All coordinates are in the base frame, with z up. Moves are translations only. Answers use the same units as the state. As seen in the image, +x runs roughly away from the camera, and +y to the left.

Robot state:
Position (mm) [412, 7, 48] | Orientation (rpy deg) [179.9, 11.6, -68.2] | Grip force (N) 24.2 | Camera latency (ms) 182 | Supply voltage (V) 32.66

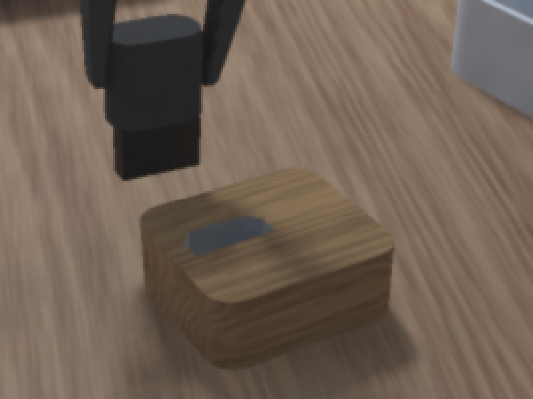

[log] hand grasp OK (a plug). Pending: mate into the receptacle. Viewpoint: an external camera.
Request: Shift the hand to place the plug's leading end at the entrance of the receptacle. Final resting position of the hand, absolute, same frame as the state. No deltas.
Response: [383, -10, 44]

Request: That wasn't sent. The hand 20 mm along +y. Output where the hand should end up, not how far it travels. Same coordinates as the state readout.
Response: [412, 27, 48]
